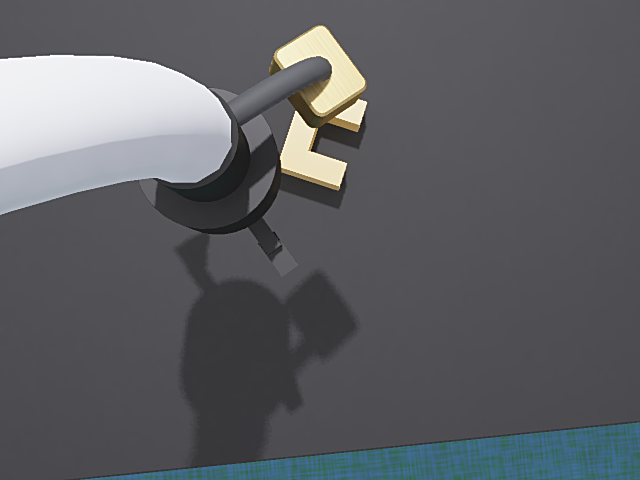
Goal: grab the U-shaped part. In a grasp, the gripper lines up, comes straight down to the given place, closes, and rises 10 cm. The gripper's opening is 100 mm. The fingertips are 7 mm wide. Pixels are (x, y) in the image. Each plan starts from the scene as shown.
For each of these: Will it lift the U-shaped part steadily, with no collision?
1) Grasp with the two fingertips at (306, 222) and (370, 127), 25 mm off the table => Yes
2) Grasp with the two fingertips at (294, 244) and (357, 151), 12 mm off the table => Yes
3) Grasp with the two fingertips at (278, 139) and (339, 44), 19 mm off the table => No
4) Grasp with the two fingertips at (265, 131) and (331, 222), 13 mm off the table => No
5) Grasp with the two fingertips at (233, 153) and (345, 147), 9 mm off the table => Yes
